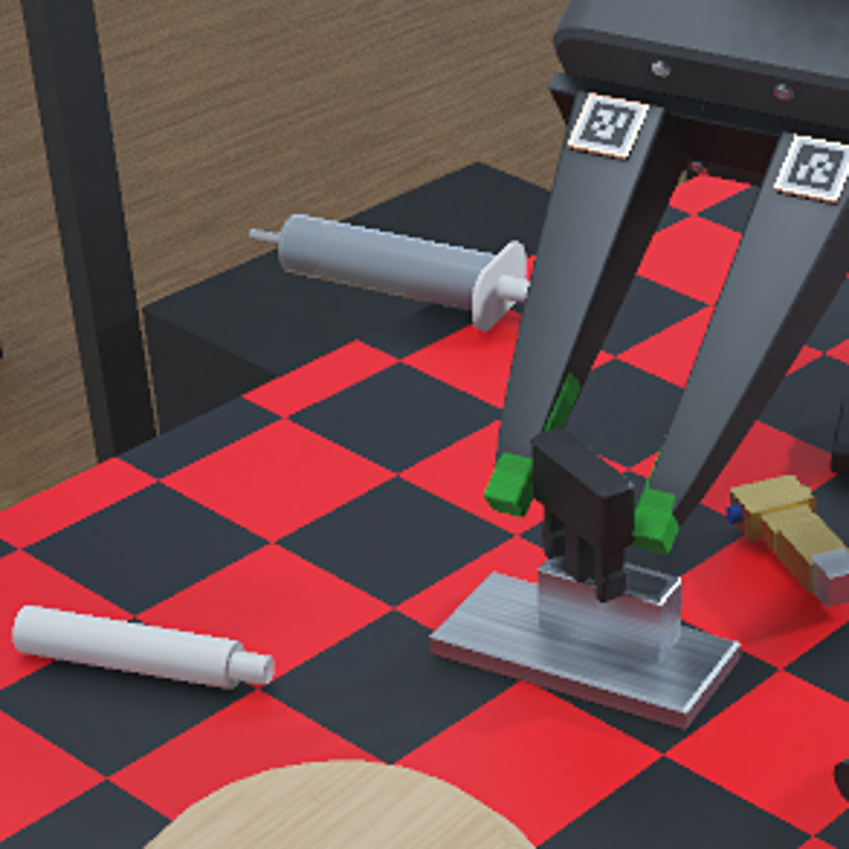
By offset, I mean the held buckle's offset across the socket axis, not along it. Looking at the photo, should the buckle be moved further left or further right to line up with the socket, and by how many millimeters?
Further right, 6.4 mm
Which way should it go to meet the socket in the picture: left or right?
Right
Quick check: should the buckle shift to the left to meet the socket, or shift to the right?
It should shift to the right.
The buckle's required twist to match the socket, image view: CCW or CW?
CCW
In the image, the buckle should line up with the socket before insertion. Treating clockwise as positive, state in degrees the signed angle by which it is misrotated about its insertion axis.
+29°
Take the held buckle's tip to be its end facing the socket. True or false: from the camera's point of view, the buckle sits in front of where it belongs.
True
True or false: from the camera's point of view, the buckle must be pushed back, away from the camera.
True
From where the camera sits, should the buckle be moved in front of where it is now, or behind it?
behind
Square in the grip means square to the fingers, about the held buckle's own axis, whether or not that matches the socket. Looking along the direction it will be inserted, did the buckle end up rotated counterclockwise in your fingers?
No
